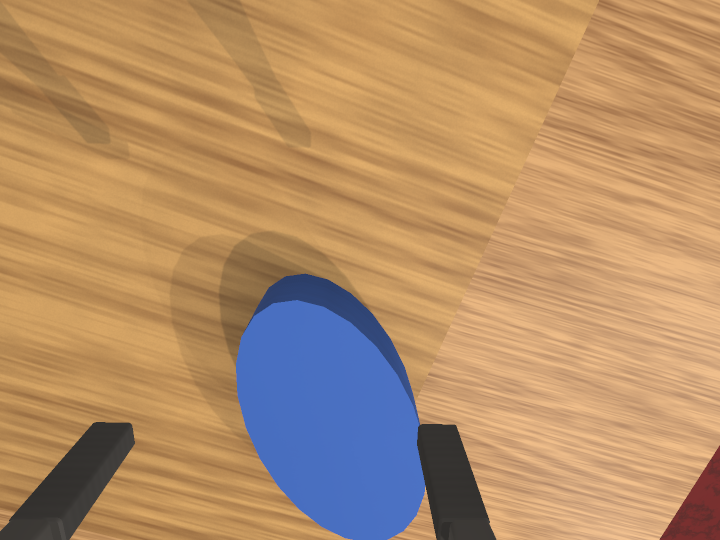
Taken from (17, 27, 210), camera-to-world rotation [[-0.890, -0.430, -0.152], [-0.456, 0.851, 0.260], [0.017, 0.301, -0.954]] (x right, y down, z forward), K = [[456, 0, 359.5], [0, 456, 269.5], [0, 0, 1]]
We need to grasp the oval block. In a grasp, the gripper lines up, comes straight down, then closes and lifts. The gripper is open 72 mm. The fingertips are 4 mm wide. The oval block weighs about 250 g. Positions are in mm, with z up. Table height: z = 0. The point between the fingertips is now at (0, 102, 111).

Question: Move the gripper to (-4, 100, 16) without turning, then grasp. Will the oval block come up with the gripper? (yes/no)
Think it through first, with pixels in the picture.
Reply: Open fingertips: (240, 296) and (399, 298)
Their height above the table: 16 mm
Way in: clear.
The fingers overlap it by 19 mm from their tips.
They meet a corner or a slope.
That's too steep for friction to hold.
Answer: no
